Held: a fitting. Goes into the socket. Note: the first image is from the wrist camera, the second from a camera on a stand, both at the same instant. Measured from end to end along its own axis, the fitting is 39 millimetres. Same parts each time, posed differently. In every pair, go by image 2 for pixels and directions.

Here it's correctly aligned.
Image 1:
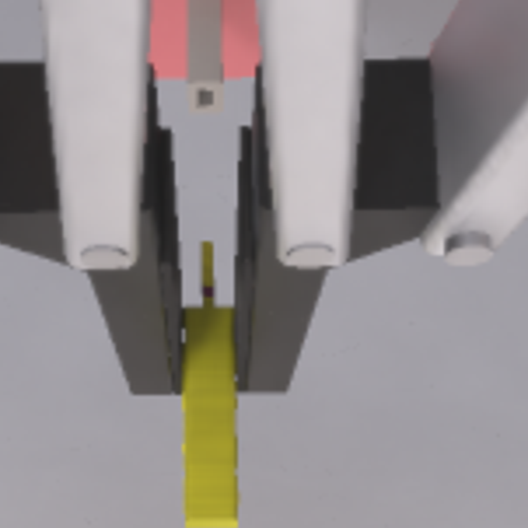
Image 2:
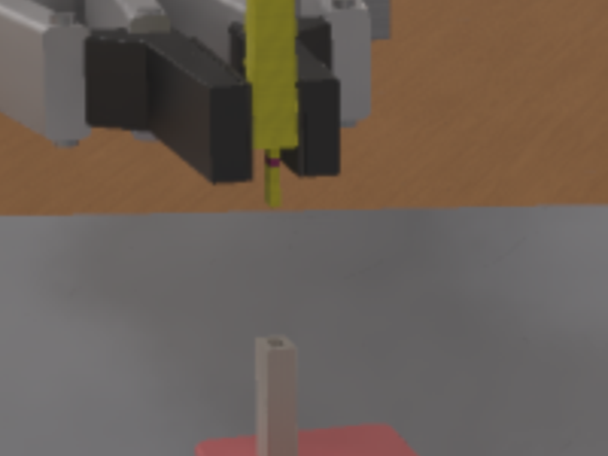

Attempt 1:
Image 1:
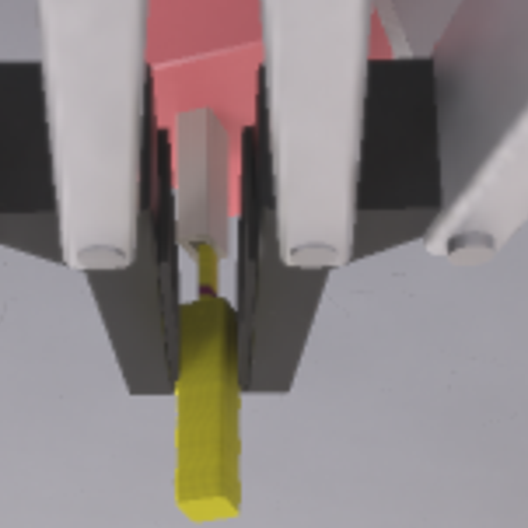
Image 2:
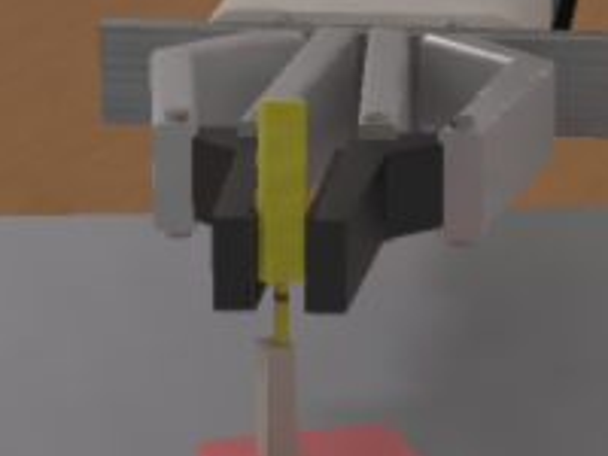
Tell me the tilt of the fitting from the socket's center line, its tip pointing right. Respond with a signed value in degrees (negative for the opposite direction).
-1
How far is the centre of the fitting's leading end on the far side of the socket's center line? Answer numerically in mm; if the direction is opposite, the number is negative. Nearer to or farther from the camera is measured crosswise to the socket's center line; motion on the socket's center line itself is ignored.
-0.6
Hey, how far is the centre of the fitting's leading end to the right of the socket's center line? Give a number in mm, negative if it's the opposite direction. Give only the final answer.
+0.9
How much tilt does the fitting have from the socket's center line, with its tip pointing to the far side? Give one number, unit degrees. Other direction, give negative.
-8

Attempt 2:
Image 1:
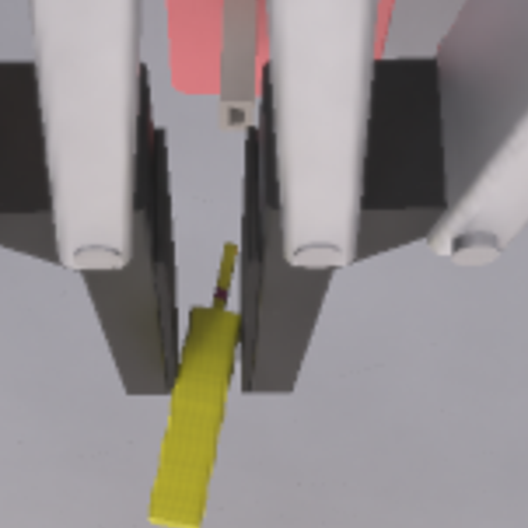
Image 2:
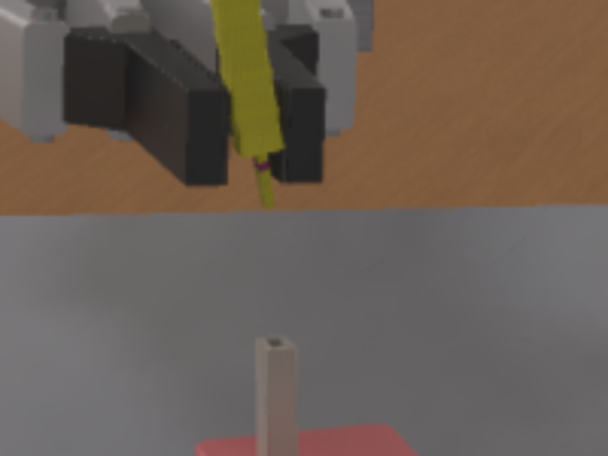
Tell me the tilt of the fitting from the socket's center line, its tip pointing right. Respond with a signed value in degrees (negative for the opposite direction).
+8
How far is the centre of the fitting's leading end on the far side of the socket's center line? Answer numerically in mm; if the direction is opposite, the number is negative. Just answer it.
+3.4
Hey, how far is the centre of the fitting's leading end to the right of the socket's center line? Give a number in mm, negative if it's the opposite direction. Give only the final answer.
-0.8
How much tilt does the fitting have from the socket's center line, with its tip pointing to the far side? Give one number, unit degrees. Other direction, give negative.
+7
